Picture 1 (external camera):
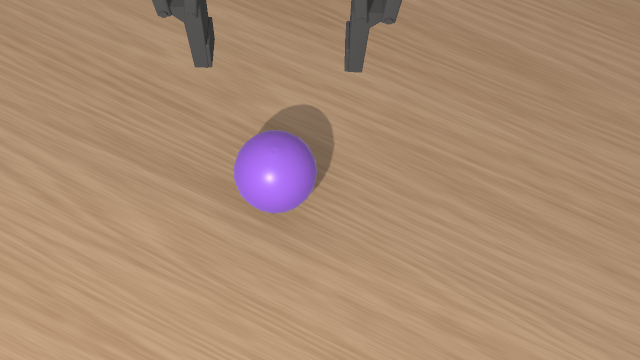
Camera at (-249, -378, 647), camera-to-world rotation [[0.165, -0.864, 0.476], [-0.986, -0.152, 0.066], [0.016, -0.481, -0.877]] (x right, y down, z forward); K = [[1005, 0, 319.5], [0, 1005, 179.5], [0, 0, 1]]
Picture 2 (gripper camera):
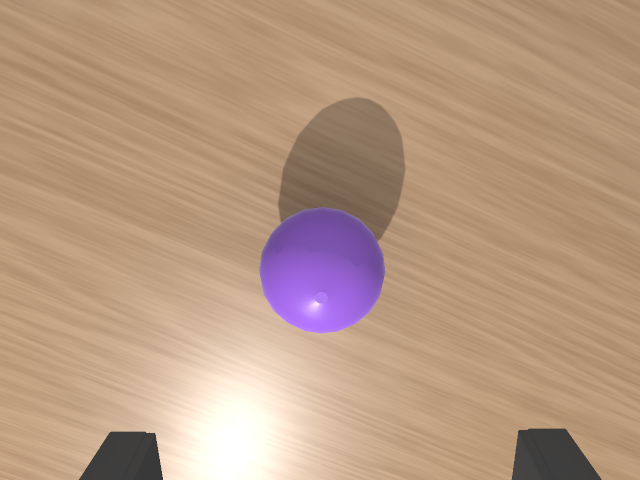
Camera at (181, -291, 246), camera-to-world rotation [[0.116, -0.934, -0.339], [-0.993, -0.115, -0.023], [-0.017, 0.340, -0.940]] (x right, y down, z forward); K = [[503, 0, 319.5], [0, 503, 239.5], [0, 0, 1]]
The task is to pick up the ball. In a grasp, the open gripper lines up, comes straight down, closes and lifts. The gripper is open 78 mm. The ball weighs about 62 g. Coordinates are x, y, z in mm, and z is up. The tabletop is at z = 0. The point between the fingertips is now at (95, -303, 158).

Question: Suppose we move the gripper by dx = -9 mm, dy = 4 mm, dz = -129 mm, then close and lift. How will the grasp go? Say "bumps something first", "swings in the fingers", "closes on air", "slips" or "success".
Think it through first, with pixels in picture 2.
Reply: Open fingertips: (238, 273) and (404, 270)
Their height above the table: 28 mm
Way in: clear.
The fingers overlap it by 30 mm from their tips.
Width at the pads: 58 mm
Once gripped, the pads press on it head-on.
Weight: about 62 g
Center of mass: (322, 269), 1 mm horizontally from the middle of where it's gripped
The pads can hold that.
Answer: success

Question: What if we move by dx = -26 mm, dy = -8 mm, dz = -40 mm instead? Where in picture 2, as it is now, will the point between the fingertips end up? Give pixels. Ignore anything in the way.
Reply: (349, 437)
